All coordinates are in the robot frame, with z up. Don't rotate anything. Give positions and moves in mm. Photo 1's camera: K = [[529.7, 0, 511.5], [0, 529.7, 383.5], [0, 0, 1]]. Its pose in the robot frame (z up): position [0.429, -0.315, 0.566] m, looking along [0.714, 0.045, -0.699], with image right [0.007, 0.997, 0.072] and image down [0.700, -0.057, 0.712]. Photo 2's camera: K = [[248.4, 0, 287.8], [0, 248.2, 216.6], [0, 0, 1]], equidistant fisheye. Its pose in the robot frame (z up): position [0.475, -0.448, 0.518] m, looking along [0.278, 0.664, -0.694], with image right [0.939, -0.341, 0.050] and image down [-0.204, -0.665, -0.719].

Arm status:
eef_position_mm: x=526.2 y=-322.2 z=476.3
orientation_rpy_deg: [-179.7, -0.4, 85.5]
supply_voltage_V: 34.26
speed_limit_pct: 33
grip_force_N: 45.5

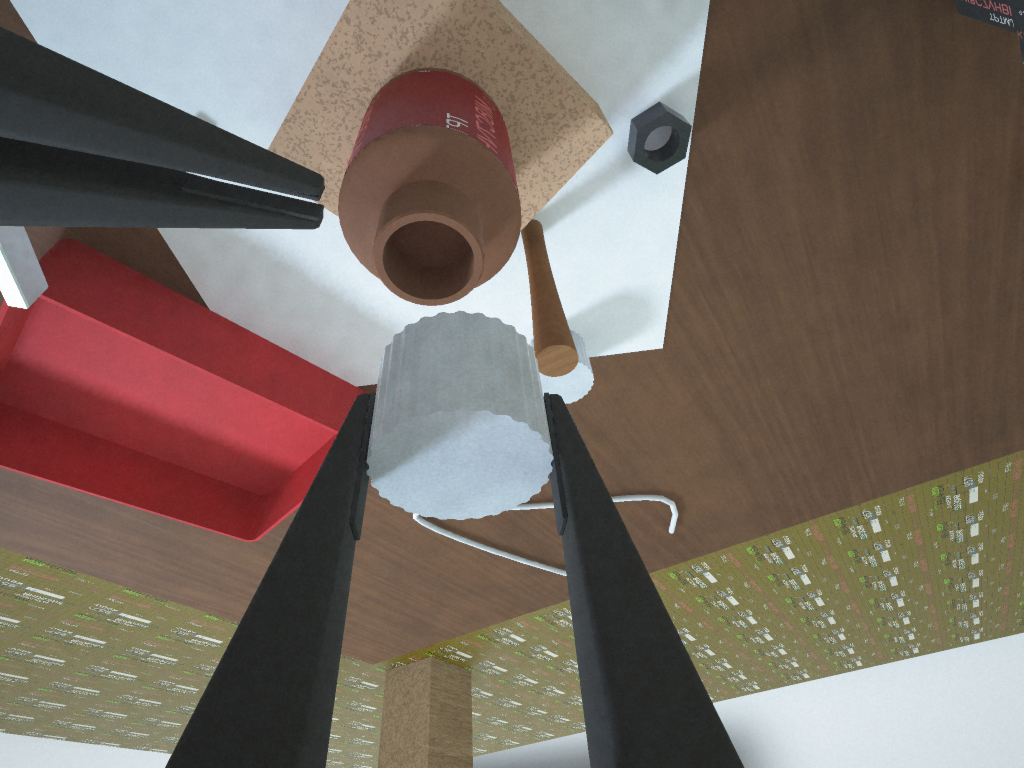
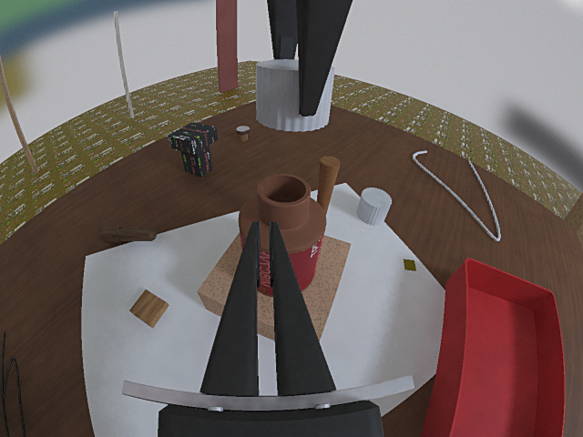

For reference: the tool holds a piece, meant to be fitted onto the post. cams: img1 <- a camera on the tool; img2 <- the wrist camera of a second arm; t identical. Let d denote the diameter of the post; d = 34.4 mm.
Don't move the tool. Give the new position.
x=526.2 y=-322.2 z=476.3
